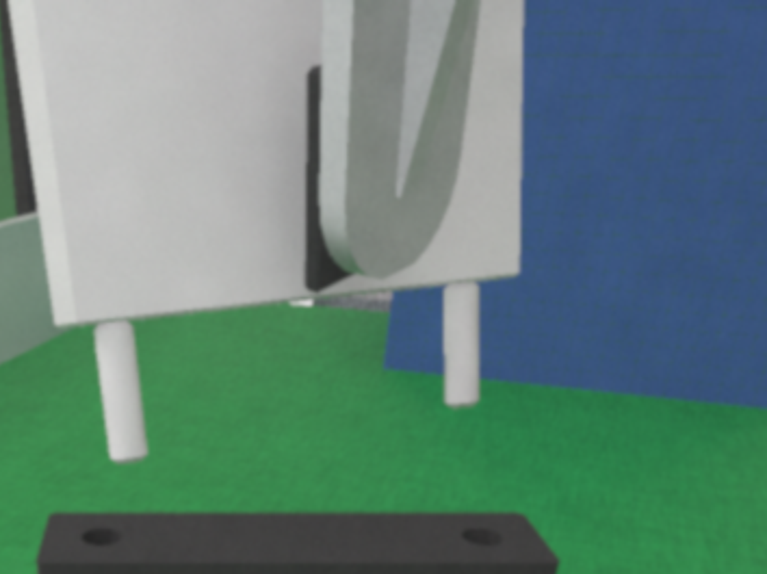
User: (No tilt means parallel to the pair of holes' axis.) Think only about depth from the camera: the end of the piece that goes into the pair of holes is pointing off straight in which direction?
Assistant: Toward the camera
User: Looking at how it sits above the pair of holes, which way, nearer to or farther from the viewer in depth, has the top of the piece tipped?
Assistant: Away from the viewer
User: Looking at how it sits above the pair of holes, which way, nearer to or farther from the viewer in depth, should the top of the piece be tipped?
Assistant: Toward the viewer
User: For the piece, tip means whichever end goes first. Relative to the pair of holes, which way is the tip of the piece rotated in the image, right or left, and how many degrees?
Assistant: Right, 7.8 degrees
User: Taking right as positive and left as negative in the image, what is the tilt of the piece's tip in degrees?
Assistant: 7.8°
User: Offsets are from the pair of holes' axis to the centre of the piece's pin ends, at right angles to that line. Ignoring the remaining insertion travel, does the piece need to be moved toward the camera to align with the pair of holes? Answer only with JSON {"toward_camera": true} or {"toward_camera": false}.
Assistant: {"toward_camera": true}
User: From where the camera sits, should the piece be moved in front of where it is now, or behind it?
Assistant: in front
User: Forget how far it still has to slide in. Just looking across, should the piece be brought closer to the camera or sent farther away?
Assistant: closer
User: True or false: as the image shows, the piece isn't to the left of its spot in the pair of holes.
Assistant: True
